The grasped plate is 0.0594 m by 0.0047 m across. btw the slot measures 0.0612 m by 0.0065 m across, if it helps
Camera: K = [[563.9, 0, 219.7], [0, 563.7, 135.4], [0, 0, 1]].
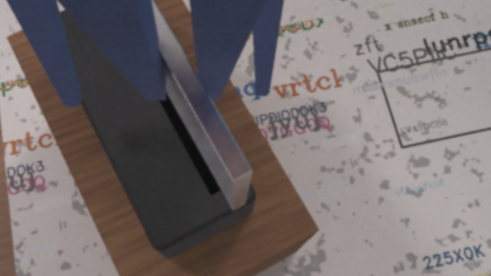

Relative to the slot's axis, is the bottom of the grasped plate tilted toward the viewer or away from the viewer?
away

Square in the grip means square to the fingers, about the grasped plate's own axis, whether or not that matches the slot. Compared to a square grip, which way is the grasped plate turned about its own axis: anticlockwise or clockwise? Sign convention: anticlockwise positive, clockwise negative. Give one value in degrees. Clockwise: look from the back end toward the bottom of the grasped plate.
+29

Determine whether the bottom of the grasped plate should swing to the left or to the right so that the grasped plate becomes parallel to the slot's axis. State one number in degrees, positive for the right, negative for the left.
-1

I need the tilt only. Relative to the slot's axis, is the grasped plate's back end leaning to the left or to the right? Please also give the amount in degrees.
1 degree left

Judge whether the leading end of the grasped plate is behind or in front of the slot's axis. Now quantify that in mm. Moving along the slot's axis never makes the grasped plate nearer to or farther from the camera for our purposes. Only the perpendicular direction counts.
11.9 mm in front

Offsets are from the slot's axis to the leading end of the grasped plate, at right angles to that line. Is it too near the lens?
Yes

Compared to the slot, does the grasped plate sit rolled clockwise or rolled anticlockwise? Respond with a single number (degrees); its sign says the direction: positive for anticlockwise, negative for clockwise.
+1

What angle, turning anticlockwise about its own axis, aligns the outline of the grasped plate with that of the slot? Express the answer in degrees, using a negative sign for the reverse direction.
-1
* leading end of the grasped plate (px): (196, 131)
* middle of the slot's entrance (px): (180, 122)
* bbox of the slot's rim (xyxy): [138, 55, 226, 195]
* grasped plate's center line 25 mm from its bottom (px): (190, 112)
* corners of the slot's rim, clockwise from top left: (138, 62), (152, 55), (226, 187), (210, 195)
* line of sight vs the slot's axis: 19 degrees
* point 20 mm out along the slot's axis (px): (175, 104)
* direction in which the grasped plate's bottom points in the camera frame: [0.02, 0.22, 0.98]
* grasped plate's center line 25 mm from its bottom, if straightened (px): (191, 105)
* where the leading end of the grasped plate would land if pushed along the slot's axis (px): (199, 148)
